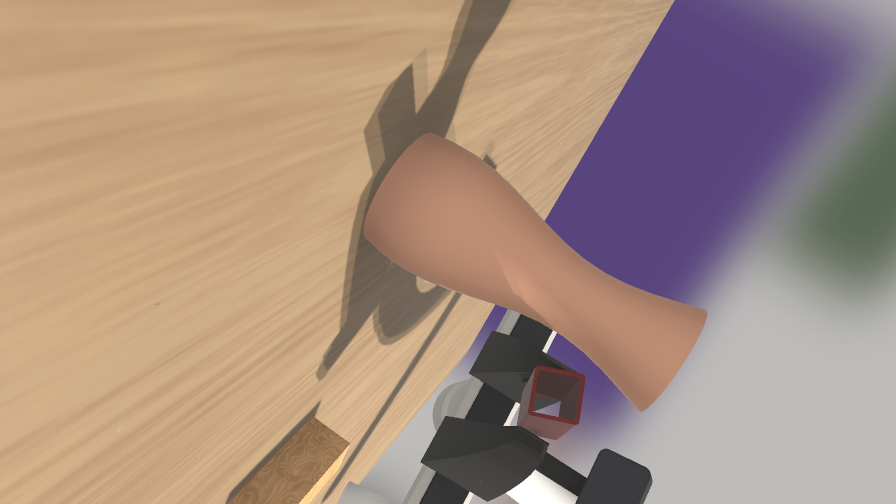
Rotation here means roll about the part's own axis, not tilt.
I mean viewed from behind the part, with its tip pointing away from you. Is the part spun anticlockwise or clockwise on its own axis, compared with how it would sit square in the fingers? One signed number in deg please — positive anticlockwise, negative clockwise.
-17

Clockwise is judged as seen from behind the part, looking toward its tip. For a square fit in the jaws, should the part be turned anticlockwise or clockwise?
anticlockwise

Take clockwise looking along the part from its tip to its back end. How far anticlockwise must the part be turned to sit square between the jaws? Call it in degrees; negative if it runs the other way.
-17
